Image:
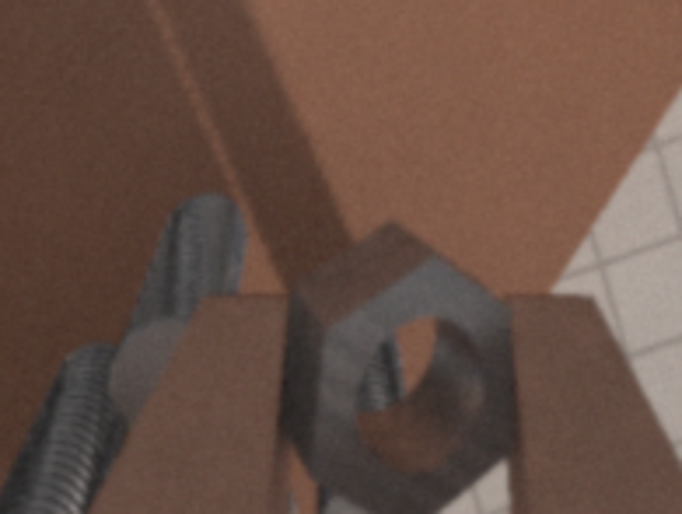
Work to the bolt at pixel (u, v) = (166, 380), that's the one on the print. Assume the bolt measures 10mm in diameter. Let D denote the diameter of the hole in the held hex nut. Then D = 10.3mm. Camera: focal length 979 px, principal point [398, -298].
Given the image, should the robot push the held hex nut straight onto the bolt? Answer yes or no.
No. Tilt the held hex nut's rear end 18° left, pivoting on its leading end. Shift the held hex nut 17.2 mm left and 7.6 mm away from the camera. Then push it straight on.
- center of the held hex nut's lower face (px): [378, 340]
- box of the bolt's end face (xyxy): [109, 320, 222, 440]
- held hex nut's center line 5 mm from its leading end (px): [402, 370]
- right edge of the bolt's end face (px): [222, 382]
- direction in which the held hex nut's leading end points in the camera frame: [-0.39, 0.14, 0.91]

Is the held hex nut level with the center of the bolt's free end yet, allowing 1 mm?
no
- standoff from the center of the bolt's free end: 8.1 mm
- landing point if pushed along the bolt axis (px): [372, 294]
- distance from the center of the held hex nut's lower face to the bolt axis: 18.9 mm
